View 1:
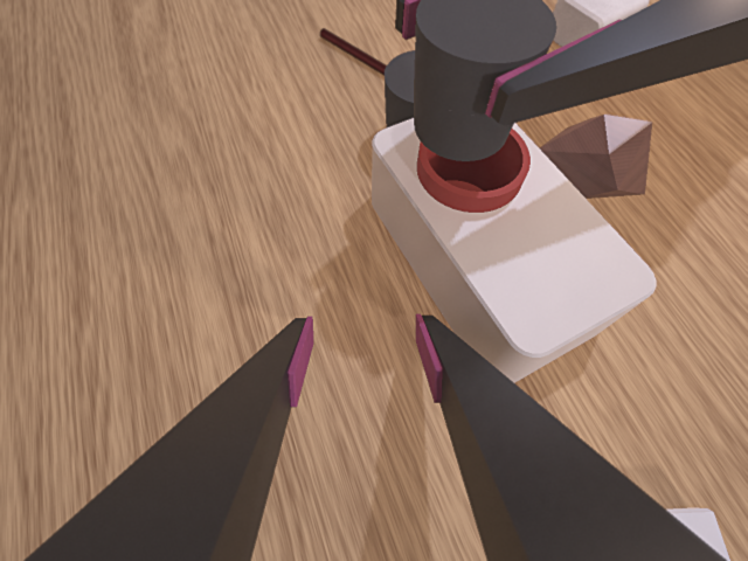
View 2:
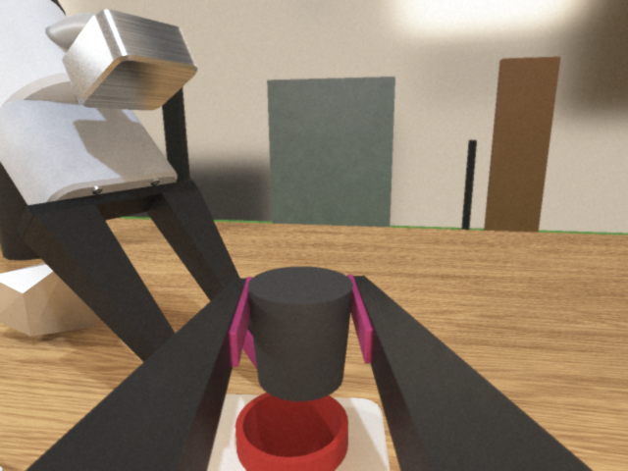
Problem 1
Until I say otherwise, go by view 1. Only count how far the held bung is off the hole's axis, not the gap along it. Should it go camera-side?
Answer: No.
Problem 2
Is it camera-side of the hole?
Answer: Yes.
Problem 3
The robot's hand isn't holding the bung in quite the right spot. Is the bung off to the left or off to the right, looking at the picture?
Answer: It's off to the left.
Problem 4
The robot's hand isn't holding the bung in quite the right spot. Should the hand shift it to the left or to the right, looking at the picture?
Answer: It should shift it to the right.
